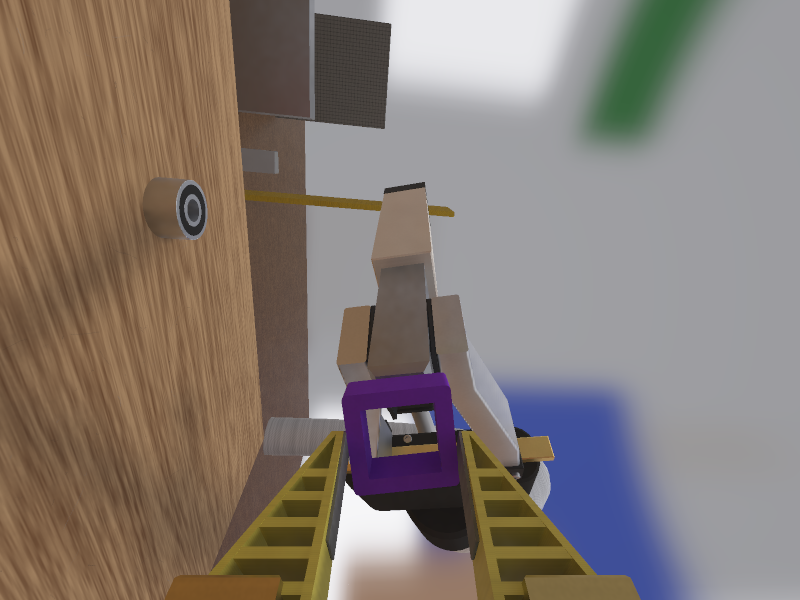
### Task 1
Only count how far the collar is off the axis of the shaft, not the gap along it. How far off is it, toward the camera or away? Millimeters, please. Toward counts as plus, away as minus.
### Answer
-5.0 mm
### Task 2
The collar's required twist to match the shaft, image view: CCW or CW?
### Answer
CCW
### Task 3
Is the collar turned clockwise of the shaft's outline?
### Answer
Yes.
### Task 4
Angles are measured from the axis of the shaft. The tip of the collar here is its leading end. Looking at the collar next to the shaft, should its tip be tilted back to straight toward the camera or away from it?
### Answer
Its tip should be tilted back toward the camera.
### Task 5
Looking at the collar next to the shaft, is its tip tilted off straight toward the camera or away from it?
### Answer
Its tip is tilted off away from the camera.
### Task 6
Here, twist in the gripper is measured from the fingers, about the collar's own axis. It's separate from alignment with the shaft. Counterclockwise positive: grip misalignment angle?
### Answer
+6°
